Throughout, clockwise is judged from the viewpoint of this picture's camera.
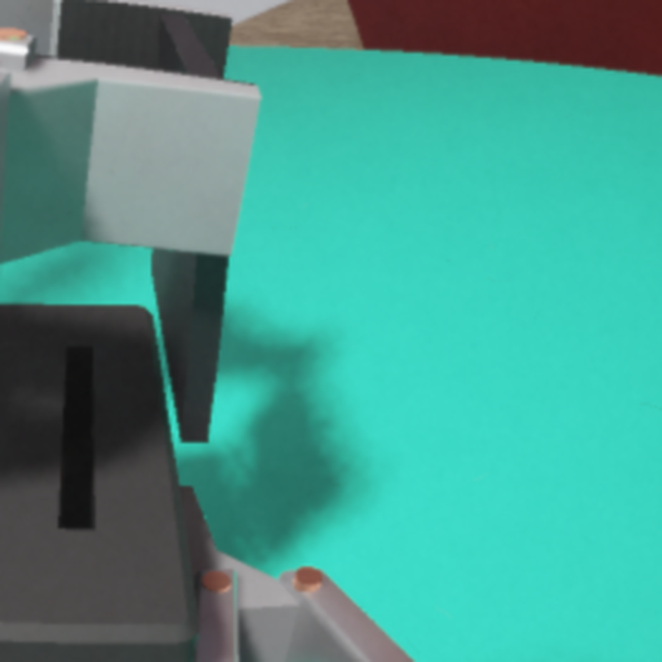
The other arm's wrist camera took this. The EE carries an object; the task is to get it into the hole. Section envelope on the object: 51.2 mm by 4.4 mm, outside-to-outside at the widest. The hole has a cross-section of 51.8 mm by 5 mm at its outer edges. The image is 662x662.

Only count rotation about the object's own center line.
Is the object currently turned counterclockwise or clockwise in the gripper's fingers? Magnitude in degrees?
8° counterclockwise
